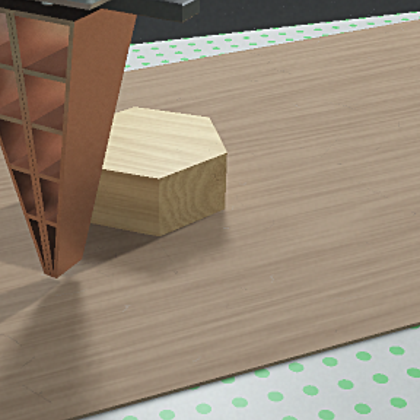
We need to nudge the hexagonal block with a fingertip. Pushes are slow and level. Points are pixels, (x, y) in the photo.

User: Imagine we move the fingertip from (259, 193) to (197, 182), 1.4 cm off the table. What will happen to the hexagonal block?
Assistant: It slides along with almost no turn.
